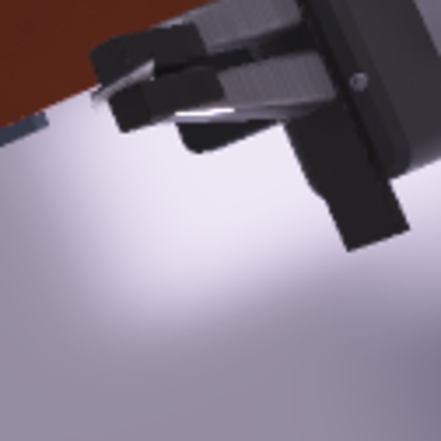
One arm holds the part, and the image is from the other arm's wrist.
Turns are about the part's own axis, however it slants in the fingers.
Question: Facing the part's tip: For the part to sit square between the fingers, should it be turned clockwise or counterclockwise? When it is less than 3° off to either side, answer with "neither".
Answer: clockwise
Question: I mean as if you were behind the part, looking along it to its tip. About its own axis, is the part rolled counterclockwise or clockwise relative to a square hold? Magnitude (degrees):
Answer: 10° clockwise
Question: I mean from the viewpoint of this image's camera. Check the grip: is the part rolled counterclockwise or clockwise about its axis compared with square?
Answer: counterclockwise
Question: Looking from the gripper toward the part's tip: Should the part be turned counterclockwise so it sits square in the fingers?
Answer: yes
